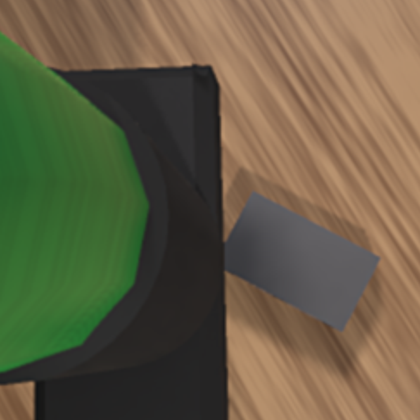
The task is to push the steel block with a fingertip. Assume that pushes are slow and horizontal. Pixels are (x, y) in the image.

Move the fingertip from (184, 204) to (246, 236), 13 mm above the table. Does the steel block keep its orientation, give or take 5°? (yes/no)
yes
